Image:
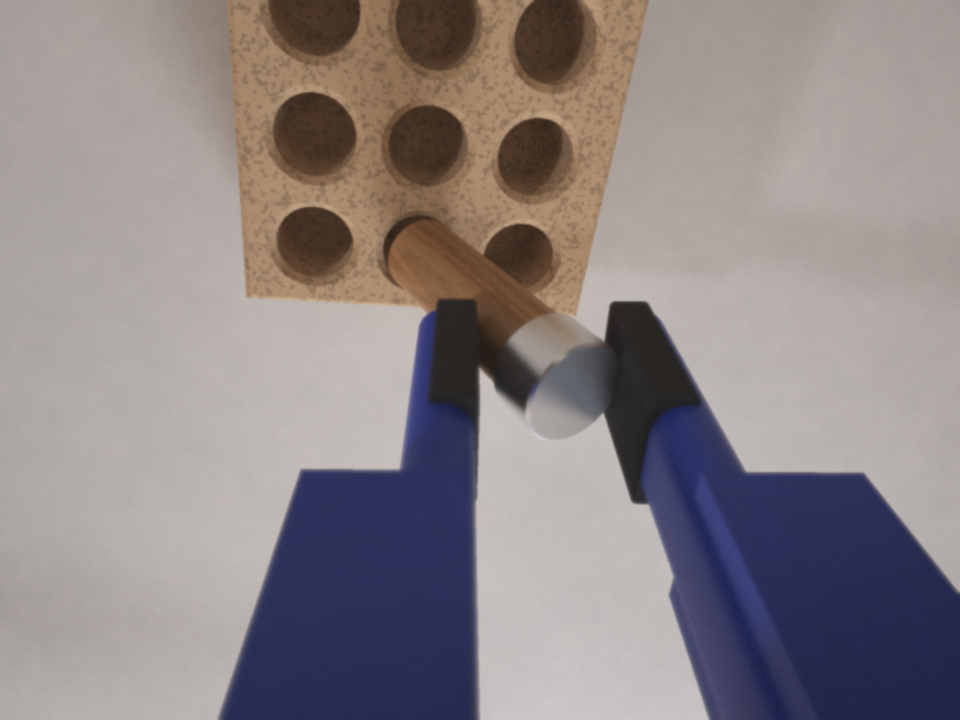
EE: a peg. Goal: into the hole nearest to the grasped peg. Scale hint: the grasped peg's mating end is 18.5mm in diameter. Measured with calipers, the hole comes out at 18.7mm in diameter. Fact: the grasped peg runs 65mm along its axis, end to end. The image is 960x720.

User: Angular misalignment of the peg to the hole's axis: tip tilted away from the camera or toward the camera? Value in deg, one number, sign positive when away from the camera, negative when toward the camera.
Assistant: -5
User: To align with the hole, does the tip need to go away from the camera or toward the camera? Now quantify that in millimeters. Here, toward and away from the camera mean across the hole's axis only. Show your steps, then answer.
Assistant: Tip at [419, 252], hole at [420, 253]
Gap along the axis ≈ 2.9 mm
Pushed straight in, it lands at [419, 248]
Its miss has a component of 4.9 px toward the camera
Scale that way ≈ 3.7 px/mm
Offset = 4.9 / 3.7 = 1.3 mm
Answer: Away, 1.3 mm
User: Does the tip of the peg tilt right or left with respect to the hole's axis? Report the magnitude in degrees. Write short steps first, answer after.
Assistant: Tip at [419, 252]
50 mm back along its center line: [529, 351]
If it were straight, that would be at [433, 357]
The difference has a component of 97.6 px right
At about 5.27 px/mm, that's 97.6 / 5.27 = 18.5 mm
Its back end leans asin(18.5 / 50) = 22° that way, so its tip points left
Answer: Left, 22°
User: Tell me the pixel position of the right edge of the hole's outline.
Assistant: [456, 248]
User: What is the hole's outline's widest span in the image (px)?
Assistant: 74 px
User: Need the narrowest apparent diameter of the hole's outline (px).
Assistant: 69 px
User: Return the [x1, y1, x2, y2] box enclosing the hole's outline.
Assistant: [383, 217, 456, 286]
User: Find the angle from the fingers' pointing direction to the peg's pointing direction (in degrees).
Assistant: 29°
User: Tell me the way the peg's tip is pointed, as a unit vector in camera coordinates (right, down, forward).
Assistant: [-0.49, -0.50, 0.71]
